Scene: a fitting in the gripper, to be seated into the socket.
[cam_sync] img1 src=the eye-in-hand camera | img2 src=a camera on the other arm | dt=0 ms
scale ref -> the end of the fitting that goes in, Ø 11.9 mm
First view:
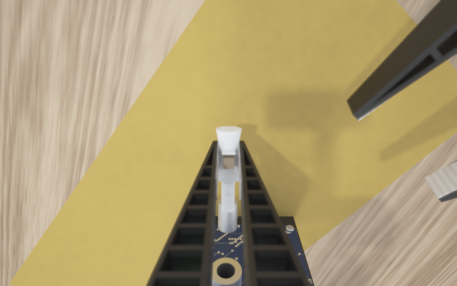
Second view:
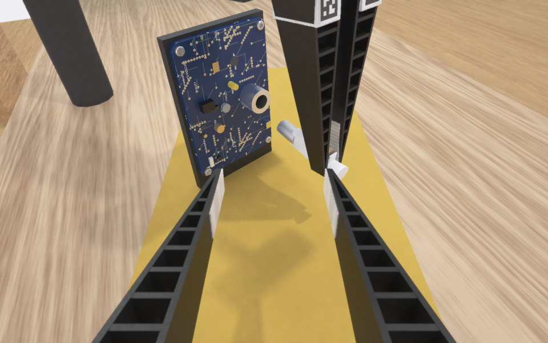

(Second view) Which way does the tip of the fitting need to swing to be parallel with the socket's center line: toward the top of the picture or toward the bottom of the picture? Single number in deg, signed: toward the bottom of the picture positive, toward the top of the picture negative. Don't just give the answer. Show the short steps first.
Tip at [282, 125]
50 mm back along its center line: [326, 162]
If it were straight, that would be at [328, 153]
The difference has a component of 9.5 px toward the bottom of the picture
At about 1.38 px/mm, that's 9.5 / 1.38 = 6.9 mm
Its back end leans asin(6.9 / 50) = 8° that way, so its tip points toward the top of the picture
So: 8

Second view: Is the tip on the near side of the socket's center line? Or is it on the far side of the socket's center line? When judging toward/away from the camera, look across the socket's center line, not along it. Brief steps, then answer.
The second view: tip at [282, 125], socket at [261, 101]
The first view: tip at [227, 227], socket at [225, 270]
Let g be the gap along the axis, d the offset away from the second view's camera, and s the offset downward in the second view
s ≈ 8.2 mm
In the second view it looks 23.4 mm out along the axis: 0.72 g + 0.7 d - 0.01 s = 23.4
In the first view it looks 1.2 mm across the axis (right is positive): -0.71 d + 0.71 s = 1.2
Solving: g = 26.3 mm, d = 6.5 mm
So: far side

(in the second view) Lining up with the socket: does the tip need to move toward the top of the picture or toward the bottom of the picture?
up

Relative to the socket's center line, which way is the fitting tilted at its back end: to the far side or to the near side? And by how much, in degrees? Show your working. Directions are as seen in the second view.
If it were straight, the fitting would be seen about 51° from end-on
It's seen about 58° from end-on
Its back end leans 58 - 51 = 7° to the far side, so its tip points to the near side
So: 7 degrees to the far side
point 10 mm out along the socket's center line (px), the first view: [225, 259]
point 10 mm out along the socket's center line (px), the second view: [269, 106]
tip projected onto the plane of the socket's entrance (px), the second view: [261, 113]
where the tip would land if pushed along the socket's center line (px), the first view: [227, 257]
